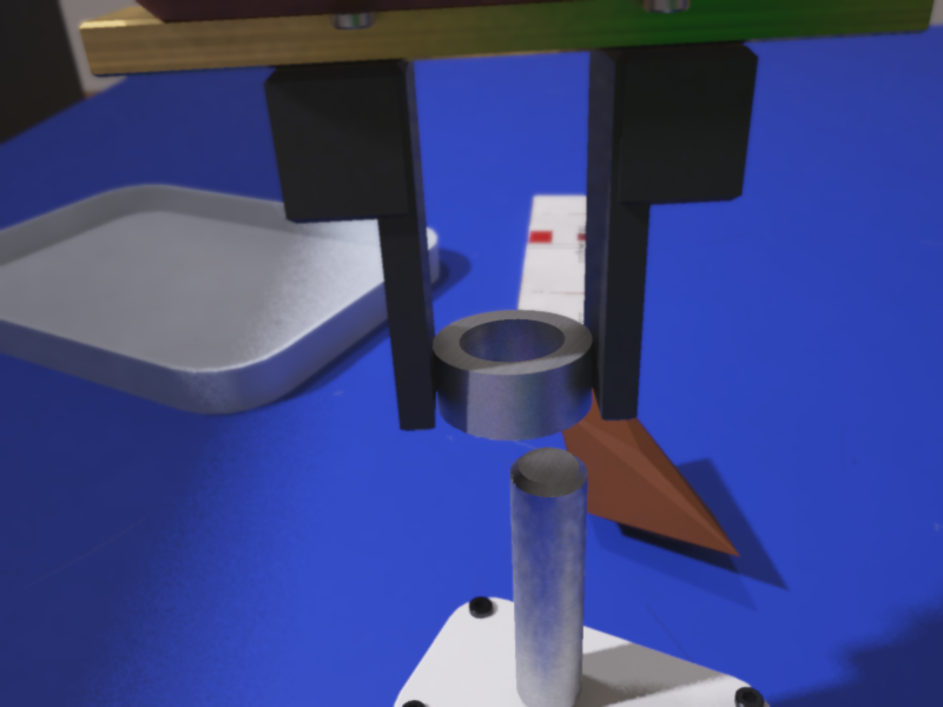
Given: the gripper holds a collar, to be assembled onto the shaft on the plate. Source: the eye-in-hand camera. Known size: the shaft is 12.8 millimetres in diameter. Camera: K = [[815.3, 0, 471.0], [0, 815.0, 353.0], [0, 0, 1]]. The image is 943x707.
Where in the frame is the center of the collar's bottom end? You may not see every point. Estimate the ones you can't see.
[514, 401]

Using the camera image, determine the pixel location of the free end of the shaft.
[548, 465]

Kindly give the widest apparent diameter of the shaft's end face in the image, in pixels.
60

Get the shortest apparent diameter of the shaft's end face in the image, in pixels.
37

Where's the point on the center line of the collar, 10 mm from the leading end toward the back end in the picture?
[512, 343]

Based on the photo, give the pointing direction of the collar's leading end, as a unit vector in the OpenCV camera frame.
[0.06, 0.91, 0.42]

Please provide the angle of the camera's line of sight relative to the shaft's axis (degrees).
53

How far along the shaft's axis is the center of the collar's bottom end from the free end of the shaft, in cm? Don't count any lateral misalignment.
1.3 cm

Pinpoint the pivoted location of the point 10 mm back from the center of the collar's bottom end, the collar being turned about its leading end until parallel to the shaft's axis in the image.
[512, 345]

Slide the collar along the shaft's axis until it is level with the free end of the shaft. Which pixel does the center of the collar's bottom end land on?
[516, 467]

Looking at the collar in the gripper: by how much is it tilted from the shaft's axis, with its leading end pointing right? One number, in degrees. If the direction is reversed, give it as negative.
1

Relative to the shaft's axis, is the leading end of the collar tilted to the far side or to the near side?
Near side

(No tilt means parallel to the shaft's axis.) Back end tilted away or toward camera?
away
